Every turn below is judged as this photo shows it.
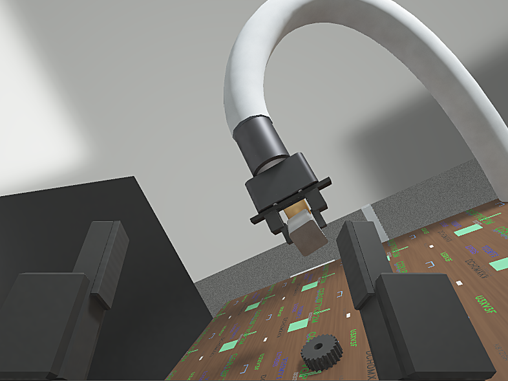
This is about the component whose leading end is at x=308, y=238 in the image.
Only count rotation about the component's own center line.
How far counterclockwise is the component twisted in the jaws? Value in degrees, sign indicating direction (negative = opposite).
7
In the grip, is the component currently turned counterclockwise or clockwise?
Counterclockwise
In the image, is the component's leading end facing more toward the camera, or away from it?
Toward
